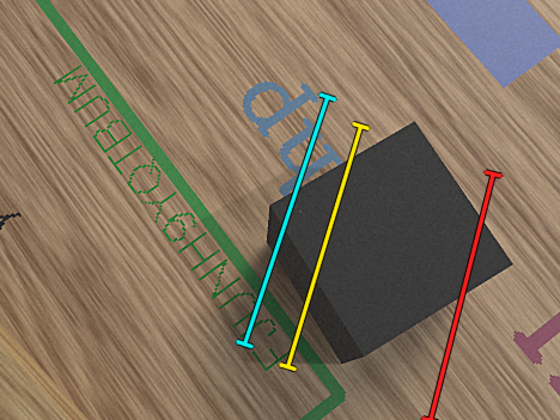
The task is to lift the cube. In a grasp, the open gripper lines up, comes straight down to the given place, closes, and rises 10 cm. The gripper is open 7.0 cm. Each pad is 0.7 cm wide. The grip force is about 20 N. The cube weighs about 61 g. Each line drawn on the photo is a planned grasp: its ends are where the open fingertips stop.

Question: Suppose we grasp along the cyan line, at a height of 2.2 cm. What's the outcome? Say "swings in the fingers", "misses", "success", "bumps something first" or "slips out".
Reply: slips out
